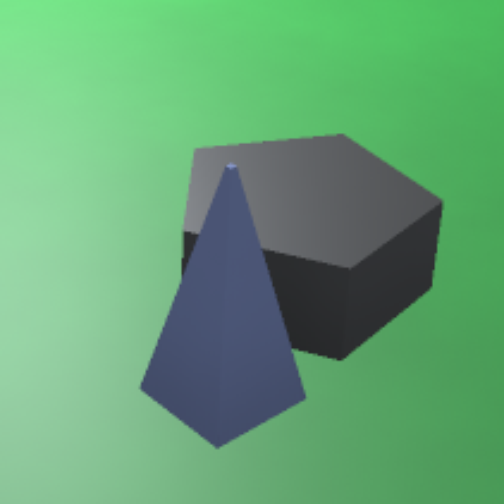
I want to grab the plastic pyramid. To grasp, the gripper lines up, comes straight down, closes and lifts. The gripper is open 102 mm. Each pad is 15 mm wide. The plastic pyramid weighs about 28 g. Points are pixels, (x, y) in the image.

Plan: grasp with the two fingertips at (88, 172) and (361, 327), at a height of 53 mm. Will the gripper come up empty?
No.
